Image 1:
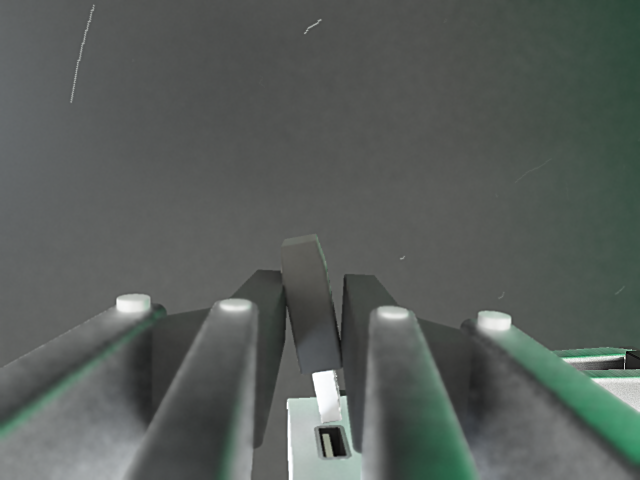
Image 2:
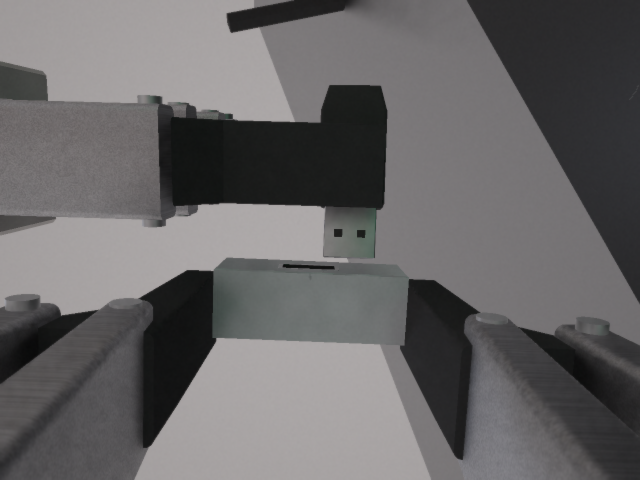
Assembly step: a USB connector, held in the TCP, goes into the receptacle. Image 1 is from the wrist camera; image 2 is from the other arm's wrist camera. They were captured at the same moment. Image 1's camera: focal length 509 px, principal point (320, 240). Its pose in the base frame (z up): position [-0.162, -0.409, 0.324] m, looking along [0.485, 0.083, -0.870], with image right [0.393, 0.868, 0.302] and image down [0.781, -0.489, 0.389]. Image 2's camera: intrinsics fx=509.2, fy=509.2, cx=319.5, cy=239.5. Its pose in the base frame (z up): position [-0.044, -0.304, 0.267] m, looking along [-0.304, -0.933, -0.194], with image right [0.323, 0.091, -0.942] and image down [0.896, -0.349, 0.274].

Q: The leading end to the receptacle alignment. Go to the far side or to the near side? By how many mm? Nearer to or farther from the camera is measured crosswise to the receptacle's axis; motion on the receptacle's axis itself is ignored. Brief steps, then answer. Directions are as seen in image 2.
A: Image 2: leading end at (348, 258), receptacle at (308, 267)
Image 1: leading end at (331, 409), receptacle at (331, 441)
Let g be the gap along the axis, d the offset away from image 2's camera, and s the offset to the right in image 2
s ≈ 9.4 mm
In image 2 it looks 2.4 mm out along the axis: 0.98 g + 0.18 d - 0.01 s = 2.4
In image 1 it looks 0.0 mm across the axis (right is positive): -1.0 d - 0.07 s = 0.0
Solving: g = 2.7 mm, d = -0.7 mm
Answer: Far side, 0.7 mm

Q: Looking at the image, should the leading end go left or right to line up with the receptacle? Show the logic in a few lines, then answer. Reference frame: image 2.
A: Leading end at (348, 258), receptacle at (308, 267)
Gap along the axis ≈ 2.7 mm
Pushed straight in, it lands at (348, 269)
Its miss has a component of 39.7 px right
Scale that way ≈ 4.24 px/mm
Offset = 39.7 / 4.24 = 9.4 mm
Answer: Left

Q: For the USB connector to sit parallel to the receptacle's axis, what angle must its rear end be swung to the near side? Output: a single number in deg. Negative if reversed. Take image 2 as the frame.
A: 10

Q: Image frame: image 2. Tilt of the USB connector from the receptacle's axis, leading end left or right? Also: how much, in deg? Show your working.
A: Leading end at (348, 258)
30 mm back along its center line: (353, 131)
If it were straight, that would be at (355, 127)
The difference has a component of 1.1 px left
At about 4.32 px/mm, that's 1.1 / 4.32 = 0.3 mm
Its rear end leans asin(0.3 / 30) = 1° that way, so its leading end points right
Answer: Right, 1°

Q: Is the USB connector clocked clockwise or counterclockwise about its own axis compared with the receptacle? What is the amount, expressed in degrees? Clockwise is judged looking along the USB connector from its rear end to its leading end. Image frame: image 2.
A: Clockwise, 5°
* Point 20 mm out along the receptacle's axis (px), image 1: (331, 349)
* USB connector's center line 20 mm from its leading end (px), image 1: (315, 326)
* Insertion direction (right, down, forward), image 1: [0.01, 0.99, 0.12]
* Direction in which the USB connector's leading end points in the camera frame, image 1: [0.18, 0.98, 0.13]
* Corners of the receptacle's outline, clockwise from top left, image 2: (283, 264), (334, 266), (334, 270), (282, 267)
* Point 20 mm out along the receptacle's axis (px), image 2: (312, 182)
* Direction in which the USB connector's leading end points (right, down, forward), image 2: [-0.04, 1.00, -0.04]
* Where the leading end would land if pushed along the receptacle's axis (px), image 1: (331, 420)
